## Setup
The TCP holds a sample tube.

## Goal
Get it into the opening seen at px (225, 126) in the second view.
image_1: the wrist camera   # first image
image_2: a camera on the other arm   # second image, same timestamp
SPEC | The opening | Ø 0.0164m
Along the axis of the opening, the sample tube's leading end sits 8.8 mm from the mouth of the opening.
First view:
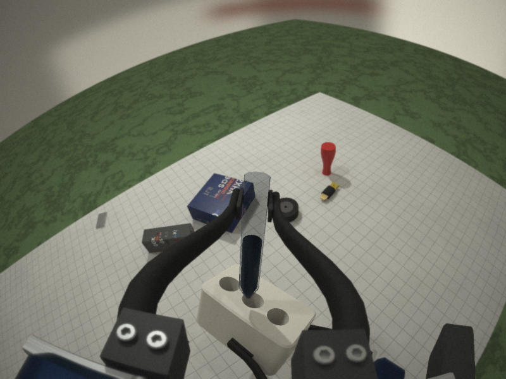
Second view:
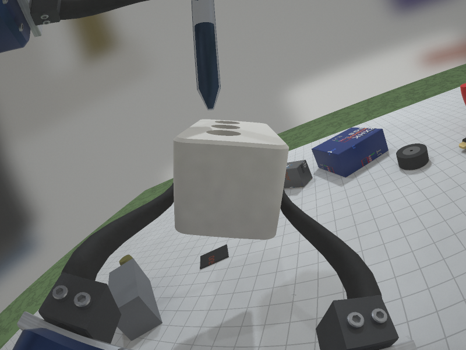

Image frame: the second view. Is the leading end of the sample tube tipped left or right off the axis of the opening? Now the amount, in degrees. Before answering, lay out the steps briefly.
Leading end at [210, 110]
50 mm back along its center line: [204, 26]
If it were straight, that would be at [216, 23]
The difference has a component of 12.5 px left
At about 1.77 px/mm, that's 12.5 / 1.77 = 7.1 mm
Its back end leans asin(7.1 / 50) = 8° that way, so its leading end points right
Answer: Right, 8 degrees
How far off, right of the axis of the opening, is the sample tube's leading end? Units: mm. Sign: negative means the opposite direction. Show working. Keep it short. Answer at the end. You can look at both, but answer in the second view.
Leading end at [210, 110], opening at [225, 126]
Gap along the axis ≈ 8.8 mm
Pushed straight in, it lands at [209, 125]
Its miss has a component of 16.0 px left
Scale that way ≈ 1.78 px/mm
Offset = 16.0 / 1.78 = 9.0 mm
Answer: -9.0
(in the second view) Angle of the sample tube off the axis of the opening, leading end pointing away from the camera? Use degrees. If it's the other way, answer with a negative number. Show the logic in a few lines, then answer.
If it were straight, the sample tube would be seen about 86° from end-on
It's seen about 93° from end-on
Its back end leans 93 - 86 = 7° away from the camera, so its leading end points toward the camera
Answer: -7
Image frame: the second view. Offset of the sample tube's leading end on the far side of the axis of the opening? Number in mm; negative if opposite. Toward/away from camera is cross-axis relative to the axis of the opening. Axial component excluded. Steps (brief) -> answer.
The second view: leading end at [210, 110], opening at [225, 126]
The first view: leading end at [247, 297], opening at [252, 300]
Let g be the gap along the axis, d the offset away from the second view's camera, and s the offset to the right in the second view
s ≈ -9.0 mm
In the second view it looks 8.9 mm out along the axis: 0.99 g + 0.13 d = 8.9
In the first view it looks -3.9 mm across the axis (right is positive): -0.95 d + 0.31 s = -3.9
Solving: g = 8.8 mm, d = 1.2 mm
Answer: 1.2
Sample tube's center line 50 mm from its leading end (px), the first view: [252, 241]
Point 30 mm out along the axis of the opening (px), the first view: [263, 270]
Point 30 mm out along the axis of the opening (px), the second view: [229, 73]
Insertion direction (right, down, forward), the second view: [-0.07, 0.95, 0.32]
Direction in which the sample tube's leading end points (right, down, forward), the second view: [0.08, 0.97, 0.22]
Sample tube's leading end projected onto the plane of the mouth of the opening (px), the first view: [245, 305]
